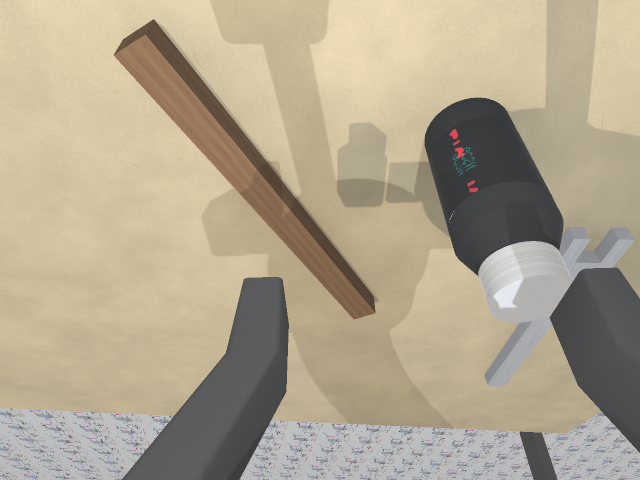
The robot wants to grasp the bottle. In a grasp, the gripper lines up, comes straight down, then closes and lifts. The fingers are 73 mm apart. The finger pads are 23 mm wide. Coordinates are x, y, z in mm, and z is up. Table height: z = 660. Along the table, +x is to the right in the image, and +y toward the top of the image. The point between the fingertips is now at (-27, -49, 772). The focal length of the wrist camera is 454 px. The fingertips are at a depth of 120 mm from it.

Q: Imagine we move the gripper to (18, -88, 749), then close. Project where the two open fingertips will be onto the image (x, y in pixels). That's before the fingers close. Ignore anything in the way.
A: (417, 310) and (620, 305)

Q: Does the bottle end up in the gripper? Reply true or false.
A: true
